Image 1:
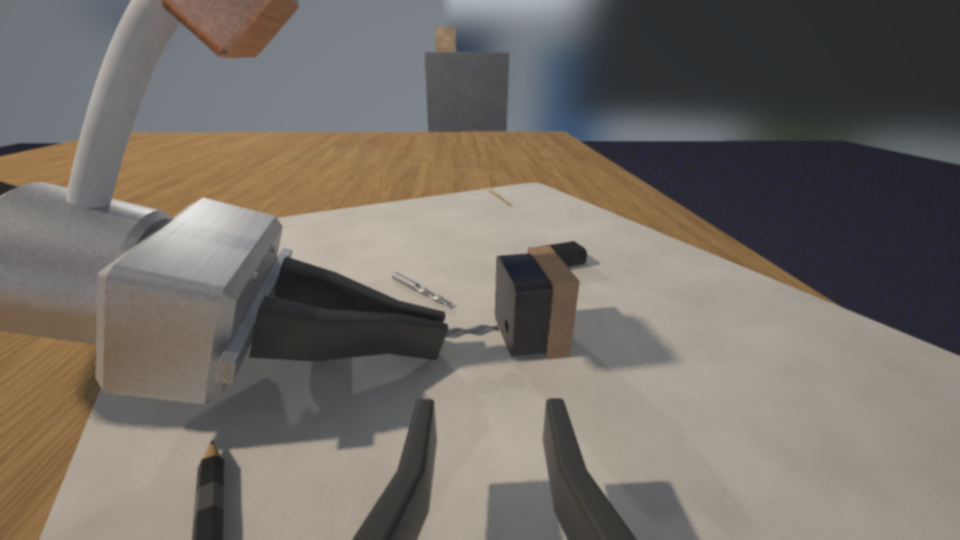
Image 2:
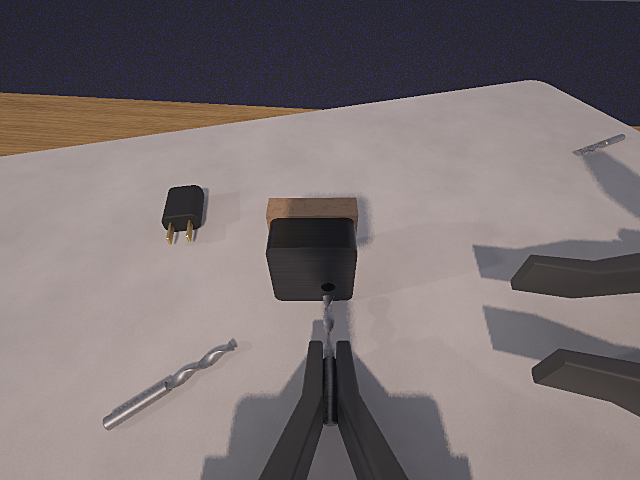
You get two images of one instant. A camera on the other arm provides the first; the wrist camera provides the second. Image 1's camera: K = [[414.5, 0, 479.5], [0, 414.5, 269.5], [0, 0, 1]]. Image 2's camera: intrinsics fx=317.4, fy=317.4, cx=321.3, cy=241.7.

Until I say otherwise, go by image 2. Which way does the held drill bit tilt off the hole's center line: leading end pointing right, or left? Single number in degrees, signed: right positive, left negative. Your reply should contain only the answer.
0

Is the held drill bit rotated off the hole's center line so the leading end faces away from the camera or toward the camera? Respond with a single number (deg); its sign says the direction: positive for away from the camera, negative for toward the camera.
0

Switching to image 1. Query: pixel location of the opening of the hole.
x=506, y=326

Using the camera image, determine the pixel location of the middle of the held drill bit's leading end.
x=497, y=328

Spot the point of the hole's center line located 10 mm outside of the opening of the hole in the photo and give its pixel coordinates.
x=490, y=327

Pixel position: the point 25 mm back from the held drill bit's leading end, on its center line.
x=455, y=332

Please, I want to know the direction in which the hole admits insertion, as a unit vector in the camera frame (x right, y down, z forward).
[0.98, -0.08, 0.17]

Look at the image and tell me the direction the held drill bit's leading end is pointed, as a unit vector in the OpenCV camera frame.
[0.98, -0.08, 0.17]

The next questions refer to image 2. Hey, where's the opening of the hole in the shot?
x=328, y=287

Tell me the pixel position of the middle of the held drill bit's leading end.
x=328, y=296

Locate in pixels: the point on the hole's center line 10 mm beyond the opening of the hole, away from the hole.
x=328, y=302

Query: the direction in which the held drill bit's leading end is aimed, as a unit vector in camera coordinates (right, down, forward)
[0.00, -0.74, 0.67]

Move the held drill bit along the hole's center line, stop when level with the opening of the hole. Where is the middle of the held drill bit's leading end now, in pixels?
x=328, y=288

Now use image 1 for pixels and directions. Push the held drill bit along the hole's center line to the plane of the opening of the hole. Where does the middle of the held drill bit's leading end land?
x=506, y=327

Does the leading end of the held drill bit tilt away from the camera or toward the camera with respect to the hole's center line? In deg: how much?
0°
